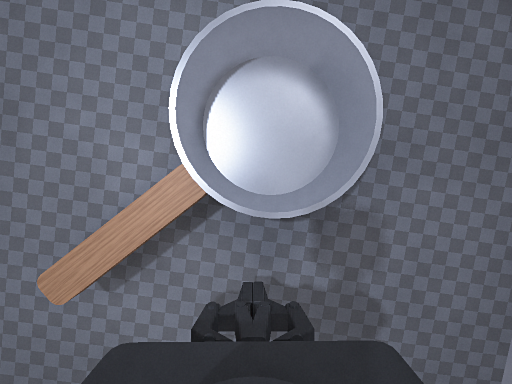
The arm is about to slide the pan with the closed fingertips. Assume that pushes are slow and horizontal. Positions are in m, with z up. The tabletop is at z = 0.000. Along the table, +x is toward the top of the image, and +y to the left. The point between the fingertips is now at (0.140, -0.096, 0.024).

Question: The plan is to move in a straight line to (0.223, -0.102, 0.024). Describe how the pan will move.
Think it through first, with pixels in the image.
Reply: The push goes from (252, 290) to (262, 161).
In the image, it goes mostly up.
The center of mass is at (260, 133).
The push's line passes through the center of mass.
Pushing up, through the center of mass, slides it with almost no turn.
Answer: It slides along with almost no turn.
